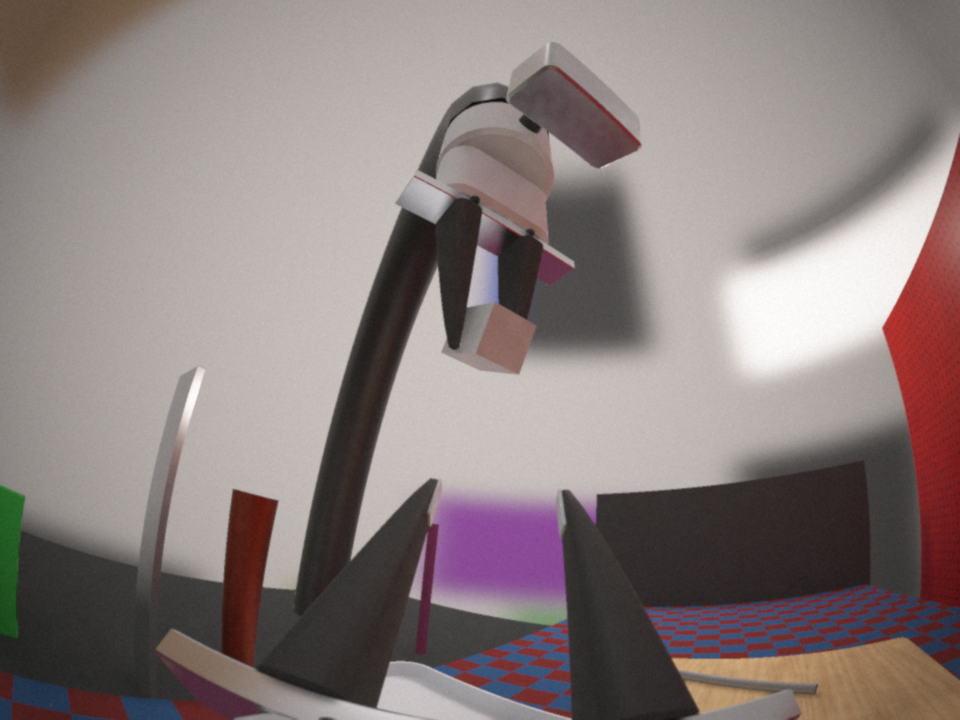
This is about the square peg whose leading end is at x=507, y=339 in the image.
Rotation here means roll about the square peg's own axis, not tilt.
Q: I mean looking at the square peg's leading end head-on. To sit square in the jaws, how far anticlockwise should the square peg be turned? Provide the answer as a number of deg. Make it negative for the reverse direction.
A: 3
